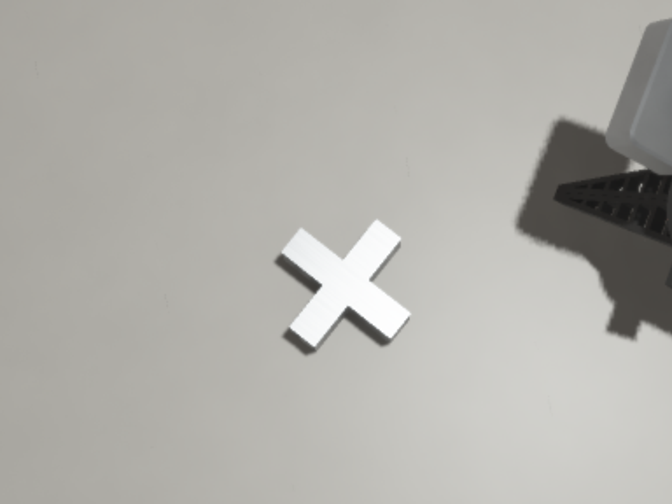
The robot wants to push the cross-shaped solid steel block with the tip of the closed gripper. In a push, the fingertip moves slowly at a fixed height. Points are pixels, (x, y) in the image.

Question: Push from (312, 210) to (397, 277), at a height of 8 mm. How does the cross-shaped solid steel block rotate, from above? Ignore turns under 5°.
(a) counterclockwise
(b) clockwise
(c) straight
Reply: b
